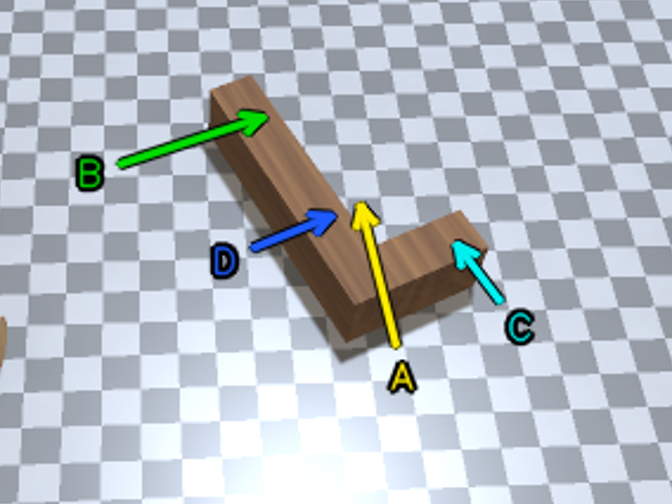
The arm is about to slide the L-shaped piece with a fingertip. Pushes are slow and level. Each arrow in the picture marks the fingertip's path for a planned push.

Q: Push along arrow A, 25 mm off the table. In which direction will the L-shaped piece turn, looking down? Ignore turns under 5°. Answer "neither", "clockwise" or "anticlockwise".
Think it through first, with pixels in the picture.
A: The push goes from (396, 345) to (361, 206).
In the picture, it goes mostly up.
The center of mass is at (327, 218). Projected to the push's height, it's at (330, 203).
The push's line passes right of the center of mass.
Pushing up, right of the center of mass, turns it counterclockwise.
Answer: anticlockwise
